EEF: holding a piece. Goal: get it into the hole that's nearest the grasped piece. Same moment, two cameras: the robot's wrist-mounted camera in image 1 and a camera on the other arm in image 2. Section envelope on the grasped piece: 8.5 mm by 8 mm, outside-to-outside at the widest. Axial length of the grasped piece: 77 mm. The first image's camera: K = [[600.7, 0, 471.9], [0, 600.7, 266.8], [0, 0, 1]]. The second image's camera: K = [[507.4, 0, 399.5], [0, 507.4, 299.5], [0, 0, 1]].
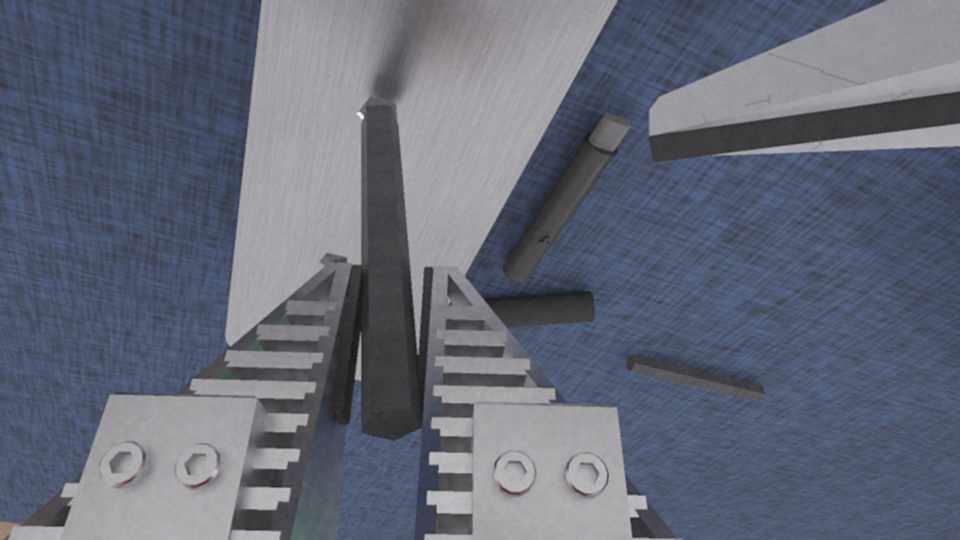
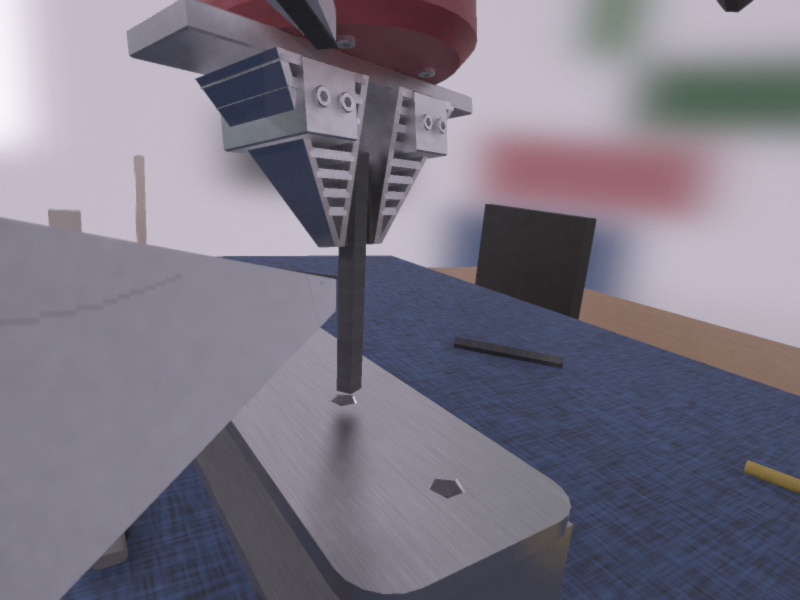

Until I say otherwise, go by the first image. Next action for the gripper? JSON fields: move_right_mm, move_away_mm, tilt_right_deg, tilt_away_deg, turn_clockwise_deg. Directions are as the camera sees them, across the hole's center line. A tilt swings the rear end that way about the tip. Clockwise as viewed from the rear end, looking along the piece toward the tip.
{"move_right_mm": -0.2, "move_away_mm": 2.7, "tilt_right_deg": -7, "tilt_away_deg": 5, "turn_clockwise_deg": 18}
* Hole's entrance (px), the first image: (379, 114)
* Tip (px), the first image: (379, 119)
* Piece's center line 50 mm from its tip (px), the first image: (386, 279)
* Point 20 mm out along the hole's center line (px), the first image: (368, 169)
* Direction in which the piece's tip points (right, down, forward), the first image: [-0.13, -0.70, 0.70]
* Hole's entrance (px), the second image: (343, 399)
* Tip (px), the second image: (348, 387)
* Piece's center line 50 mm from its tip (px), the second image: (351, 245)
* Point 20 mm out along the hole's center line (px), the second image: (347, 345)
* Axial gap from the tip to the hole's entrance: 6 mm
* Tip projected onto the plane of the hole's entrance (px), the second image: (347, 402)
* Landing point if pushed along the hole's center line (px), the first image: (382, 105)

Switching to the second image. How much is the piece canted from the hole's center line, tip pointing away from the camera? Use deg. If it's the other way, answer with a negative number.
8
